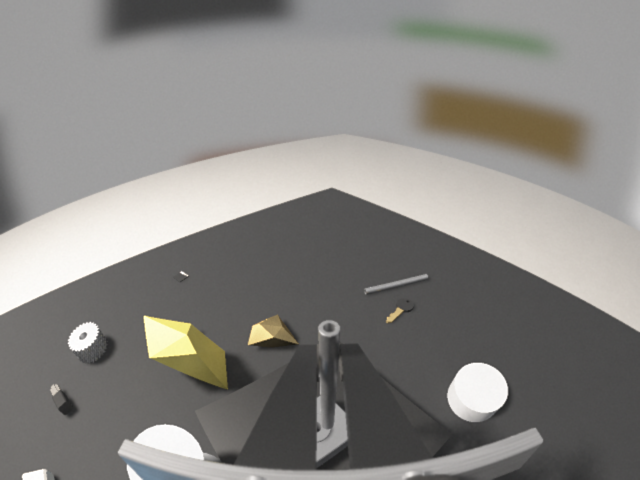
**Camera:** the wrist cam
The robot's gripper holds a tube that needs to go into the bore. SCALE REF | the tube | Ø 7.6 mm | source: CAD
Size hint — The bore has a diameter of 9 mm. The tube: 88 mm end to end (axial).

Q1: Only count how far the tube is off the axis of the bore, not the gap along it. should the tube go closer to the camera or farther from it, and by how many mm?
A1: farther from the camera, 6 mm
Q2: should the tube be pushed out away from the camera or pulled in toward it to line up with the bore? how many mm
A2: pushed out away from the camera, 6 mm
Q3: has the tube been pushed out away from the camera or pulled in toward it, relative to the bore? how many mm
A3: pulled in toward the camera, 6 mm
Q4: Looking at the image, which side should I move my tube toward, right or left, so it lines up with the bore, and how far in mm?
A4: Left, 8 mm
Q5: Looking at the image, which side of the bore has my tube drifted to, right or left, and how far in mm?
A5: Right, 8 mm
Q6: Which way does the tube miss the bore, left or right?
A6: right
